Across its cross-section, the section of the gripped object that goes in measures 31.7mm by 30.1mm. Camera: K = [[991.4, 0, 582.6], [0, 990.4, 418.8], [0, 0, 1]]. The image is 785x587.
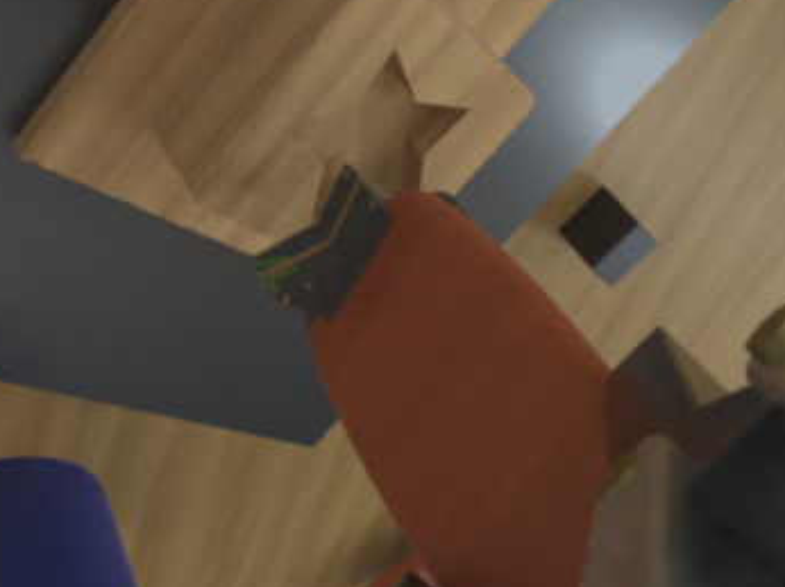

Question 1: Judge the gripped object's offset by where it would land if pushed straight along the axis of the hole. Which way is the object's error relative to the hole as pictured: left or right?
Left
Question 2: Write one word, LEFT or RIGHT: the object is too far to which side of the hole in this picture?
LEFT
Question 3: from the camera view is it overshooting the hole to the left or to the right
to the left
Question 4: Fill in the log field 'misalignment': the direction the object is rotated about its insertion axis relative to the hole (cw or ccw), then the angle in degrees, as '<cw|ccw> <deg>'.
ccw 13
